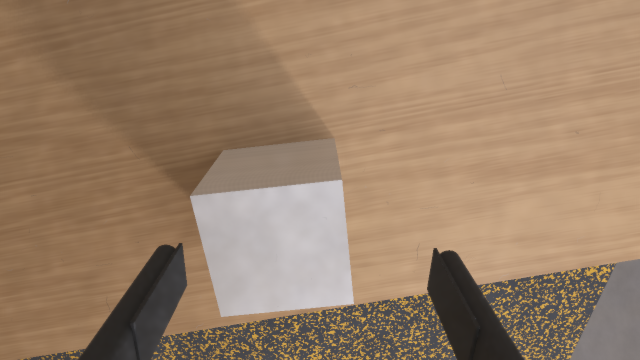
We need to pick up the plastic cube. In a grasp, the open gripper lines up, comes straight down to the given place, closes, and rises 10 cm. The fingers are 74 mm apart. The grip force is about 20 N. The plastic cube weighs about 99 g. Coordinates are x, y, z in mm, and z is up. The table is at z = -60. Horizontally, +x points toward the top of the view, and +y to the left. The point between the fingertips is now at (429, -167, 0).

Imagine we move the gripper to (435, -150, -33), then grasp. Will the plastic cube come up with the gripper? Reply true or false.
true

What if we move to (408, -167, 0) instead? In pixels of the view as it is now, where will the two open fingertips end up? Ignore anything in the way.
(193, 319) and (423, 322)

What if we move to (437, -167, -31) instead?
(208, 198) and (408, 202)

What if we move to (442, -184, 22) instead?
(222, 271) and (533, 277)

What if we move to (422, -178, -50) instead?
(251, 211) and (422, 215)

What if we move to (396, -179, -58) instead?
(258, 252) and (413, 255)

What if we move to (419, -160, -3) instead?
(170, 286) and (403, 290)

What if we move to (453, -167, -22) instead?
(196, 166) and (419, 171)
